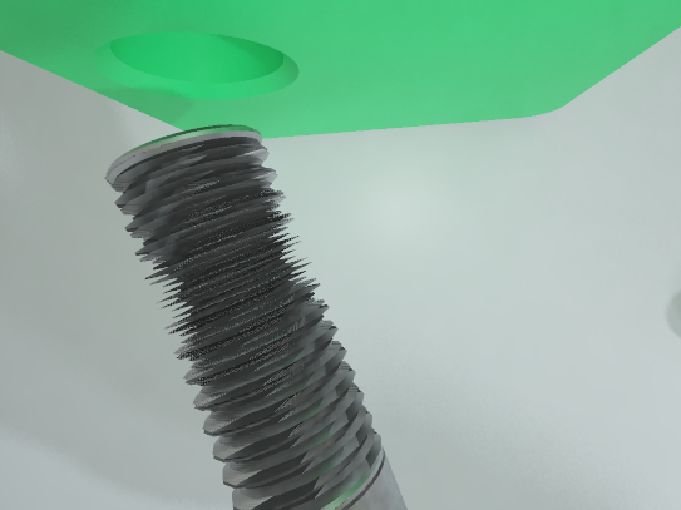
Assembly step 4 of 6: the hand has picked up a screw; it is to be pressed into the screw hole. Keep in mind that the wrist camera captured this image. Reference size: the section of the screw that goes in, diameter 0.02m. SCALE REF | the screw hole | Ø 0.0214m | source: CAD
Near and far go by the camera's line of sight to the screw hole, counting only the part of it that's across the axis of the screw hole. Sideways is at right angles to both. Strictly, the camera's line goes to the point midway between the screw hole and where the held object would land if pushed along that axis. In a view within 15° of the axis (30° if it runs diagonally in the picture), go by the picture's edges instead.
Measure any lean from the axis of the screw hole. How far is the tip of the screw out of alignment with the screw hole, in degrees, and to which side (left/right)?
15.5 degrees, left

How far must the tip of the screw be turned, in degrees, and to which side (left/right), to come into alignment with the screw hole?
15.5 degrees, right

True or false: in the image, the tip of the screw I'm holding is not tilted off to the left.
False

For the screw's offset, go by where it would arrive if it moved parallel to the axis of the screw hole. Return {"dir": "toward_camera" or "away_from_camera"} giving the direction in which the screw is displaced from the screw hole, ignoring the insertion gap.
{"dir": "toward_camera"}

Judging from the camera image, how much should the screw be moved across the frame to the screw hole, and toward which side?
2.7 mm toward the right

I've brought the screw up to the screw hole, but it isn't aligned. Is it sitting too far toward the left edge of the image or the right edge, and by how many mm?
The left edge, 2.7 mm

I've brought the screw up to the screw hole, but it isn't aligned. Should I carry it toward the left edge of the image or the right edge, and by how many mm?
The right edge, 2.7 mm
